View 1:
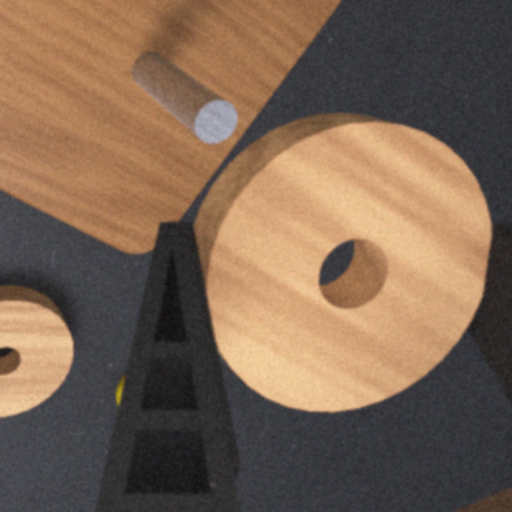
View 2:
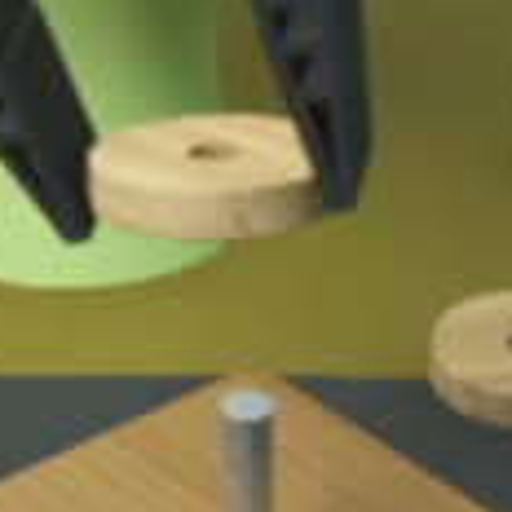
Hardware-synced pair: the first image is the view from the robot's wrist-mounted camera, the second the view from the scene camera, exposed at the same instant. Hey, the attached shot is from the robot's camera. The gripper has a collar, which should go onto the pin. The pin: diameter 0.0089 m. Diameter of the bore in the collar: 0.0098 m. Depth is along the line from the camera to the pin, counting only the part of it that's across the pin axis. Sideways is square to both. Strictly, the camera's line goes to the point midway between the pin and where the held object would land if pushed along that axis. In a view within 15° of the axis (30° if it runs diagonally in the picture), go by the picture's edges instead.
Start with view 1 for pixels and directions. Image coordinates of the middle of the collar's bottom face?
[322, 253]

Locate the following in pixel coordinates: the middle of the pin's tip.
[216, 122]

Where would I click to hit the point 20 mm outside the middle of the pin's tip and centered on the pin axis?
[267, 162]

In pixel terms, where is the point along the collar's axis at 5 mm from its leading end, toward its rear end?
[341, 266]

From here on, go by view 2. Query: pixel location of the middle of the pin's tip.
[246, 405]

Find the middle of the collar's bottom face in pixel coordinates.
[219, 199]

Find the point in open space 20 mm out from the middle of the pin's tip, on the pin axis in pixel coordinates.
[245, 303]

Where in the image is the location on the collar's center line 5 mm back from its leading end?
[218, 169]

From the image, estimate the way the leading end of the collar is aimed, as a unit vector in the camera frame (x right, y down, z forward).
[0.02, 0.93, 0.37]

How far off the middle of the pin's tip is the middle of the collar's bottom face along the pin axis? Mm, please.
42 mm

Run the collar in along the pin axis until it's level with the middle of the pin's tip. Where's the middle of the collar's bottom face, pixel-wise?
[223, 417]

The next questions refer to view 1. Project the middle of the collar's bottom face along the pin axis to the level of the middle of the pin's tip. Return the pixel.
[201, 145]

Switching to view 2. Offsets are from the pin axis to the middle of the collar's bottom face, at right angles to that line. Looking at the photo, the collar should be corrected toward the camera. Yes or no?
No

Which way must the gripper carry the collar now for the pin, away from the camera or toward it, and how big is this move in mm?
Away from the camera, 4 mm.

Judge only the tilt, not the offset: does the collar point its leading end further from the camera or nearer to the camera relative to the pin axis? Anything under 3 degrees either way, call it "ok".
Nearer

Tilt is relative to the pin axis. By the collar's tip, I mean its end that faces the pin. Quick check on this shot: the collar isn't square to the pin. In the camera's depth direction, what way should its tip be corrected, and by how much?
Away from the camera, 11°
